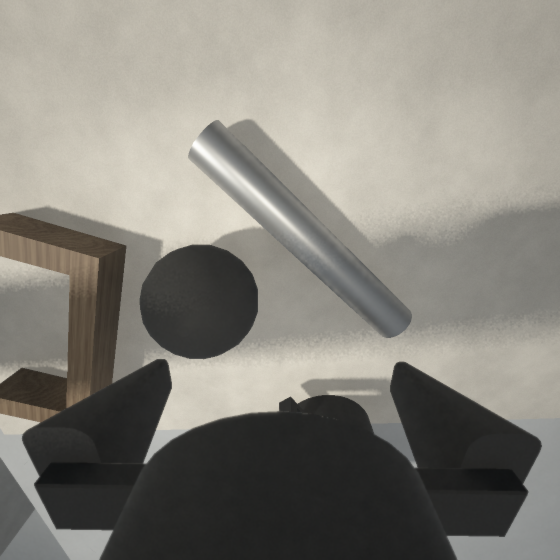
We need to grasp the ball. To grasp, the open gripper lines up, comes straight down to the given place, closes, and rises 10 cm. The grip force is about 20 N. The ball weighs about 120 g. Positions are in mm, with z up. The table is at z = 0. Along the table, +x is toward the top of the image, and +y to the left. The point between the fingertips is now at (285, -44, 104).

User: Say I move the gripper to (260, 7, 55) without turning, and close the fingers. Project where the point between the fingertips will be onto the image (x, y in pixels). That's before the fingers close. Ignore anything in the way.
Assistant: (199, 350)

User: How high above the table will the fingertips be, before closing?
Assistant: 55 mm

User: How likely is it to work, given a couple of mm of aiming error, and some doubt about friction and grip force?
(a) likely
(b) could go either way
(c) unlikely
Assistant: c

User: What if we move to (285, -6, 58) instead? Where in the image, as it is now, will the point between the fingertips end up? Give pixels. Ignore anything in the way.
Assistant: (215, 319)

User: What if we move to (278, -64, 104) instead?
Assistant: (328, 387)
